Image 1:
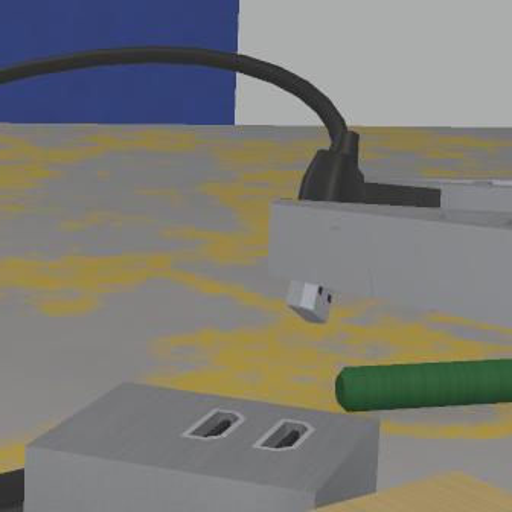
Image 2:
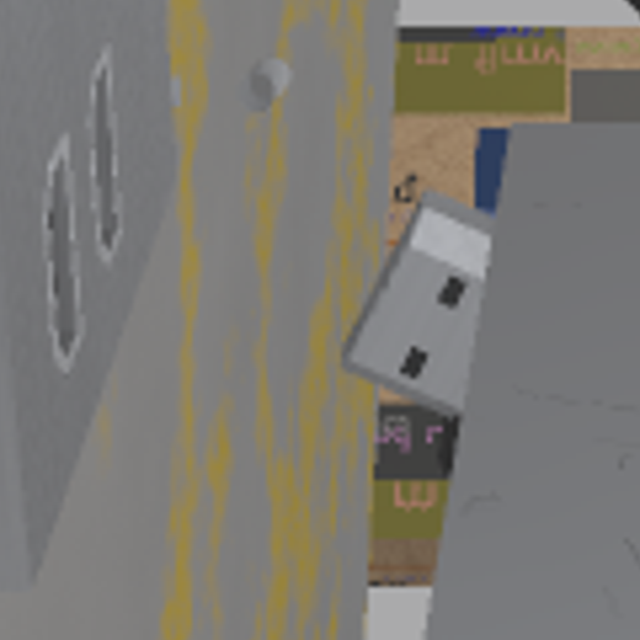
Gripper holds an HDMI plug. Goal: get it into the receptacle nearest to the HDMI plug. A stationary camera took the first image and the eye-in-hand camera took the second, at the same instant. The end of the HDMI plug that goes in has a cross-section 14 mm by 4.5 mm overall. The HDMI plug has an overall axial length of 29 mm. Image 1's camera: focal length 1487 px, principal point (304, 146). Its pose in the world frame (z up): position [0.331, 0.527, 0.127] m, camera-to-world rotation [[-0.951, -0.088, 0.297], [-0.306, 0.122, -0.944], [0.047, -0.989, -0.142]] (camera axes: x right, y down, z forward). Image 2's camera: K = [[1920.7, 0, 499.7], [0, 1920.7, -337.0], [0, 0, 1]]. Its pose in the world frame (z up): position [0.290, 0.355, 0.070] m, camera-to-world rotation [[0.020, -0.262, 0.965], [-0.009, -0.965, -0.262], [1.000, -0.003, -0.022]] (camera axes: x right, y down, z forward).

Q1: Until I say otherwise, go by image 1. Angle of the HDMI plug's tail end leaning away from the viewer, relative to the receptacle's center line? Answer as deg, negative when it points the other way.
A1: +24
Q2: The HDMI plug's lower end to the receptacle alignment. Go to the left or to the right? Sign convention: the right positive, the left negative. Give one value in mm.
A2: -2.8
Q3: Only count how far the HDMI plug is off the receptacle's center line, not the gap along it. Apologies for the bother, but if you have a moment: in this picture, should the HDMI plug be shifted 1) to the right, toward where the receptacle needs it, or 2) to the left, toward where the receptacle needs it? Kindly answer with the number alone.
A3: 2
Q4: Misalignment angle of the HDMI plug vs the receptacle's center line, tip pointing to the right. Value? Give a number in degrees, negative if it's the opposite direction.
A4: -10
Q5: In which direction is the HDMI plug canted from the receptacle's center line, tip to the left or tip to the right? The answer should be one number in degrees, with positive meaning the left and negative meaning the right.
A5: +10
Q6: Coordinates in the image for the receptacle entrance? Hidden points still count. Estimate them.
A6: (286, 435)
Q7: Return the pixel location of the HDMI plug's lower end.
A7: (308, 315)
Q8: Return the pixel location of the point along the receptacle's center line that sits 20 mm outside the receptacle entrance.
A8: (291, 328)
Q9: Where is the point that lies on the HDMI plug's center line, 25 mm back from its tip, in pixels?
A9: (336, 183)
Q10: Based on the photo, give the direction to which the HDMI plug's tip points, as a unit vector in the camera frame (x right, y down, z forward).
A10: [-0.21, 0.94, -0.27]
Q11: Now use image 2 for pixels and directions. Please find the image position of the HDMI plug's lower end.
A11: (380, 284)
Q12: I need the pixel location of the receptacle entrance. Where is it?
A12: (62, 261)
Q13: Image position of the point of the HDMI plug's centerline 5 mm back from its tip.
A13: (445, 313)
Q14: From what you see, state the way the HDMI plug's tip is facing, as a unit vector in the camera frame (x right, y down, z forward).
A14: [-0.90, -0.43, -0.06]
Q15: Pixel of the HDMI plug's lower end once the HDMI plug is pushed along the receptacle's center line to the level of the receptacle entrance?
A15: (51, 282)
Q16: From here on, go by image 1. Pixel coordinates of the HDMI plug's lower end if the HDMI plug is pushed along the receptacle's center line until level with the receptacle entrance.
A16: (302, 438)
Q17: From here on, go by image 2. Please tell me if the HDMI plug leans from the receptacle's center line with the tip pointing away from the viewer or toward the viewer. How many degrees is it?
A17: Toward, 13°
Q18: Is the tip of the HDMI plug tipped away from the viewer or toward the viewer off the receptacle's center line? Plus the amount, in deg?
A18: Toward, 13°
